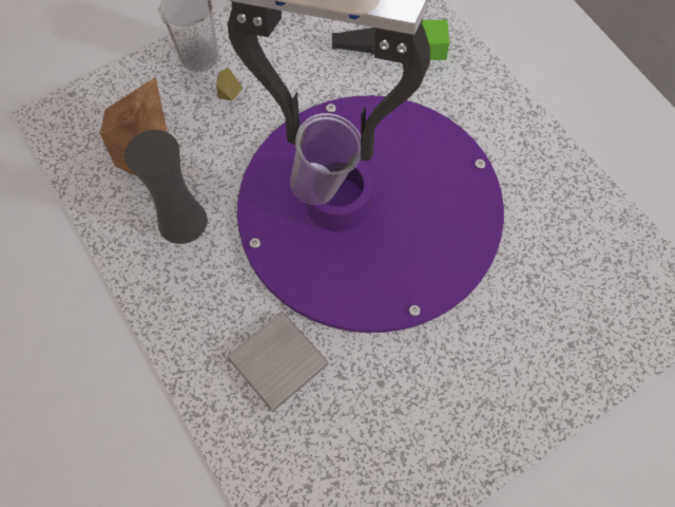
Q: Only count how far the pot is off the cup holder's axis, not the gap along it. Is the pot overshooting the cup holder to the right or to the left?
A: left
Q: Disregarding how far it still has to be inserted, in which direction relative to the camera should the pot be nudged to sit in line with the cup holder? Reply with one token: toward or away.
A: away
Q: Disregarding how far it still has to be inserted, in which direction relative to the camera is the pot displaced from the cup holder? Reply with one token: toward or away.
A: toward
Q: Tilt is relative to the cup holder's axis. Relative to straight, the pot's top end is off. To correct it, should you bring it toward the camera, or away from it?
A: away
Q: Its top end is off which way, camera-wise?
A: Toward the camera.
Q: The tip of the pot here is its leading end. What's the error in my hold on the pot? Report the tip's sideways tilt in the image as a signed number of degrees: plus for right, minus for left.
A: -13°
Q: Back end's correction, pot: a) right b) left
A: b
